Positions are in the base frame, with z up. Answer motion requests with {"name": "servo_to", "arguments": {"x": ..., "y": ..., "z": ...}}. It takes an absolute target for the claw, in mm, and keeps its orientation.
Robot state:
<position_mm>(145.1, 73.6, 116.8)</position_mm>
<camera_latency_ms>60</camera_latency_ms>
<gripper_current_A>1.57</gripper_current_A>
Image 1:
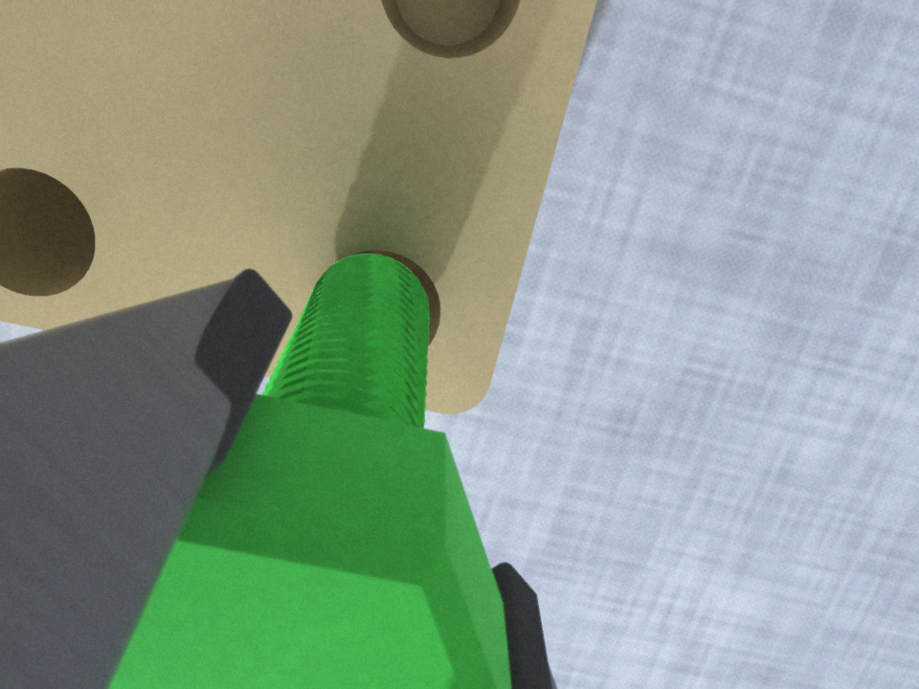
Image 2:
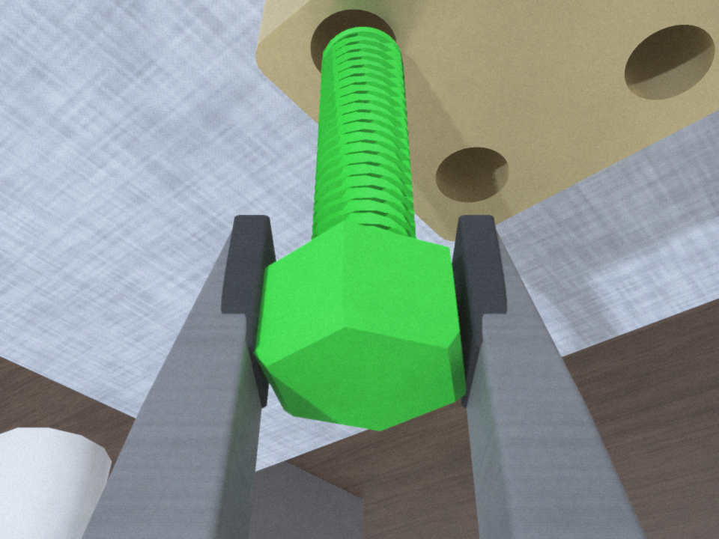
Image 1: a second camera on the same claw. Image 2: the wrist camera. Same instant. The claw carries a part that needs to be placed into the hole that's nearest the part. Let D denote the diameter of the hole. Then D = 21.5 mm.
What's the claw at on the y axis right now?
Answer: 73.6 mm
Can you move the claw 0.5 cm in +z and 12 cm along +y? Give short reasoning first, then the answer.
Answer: Now at (145.1, 73.6, 116.8)
Move by (0.0, 120.0, 5.0)
x: 145.1 + 0.0 = 145.1
y: 73.6 + 120.0 = 193.6
z: 116.8 + 5.0 = 121.8
Answer: {"name": "servo_to", "arguments": {"x": 145.1, "y": 193.6, "z": 121.8}}
